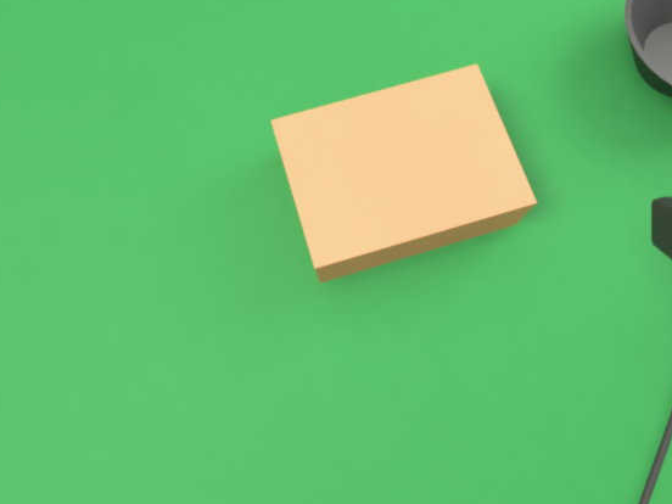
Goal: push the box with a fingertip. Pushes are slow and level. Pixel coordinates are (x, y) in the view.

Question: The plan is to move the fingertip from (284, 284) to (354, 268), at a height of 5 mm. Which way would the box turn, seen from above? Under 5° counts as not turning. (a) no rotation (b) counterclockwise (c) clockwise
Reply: b

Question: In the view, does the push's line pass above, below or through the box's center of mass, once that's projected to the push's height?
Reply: Below it

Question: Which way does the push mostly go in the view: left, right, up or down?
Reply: right
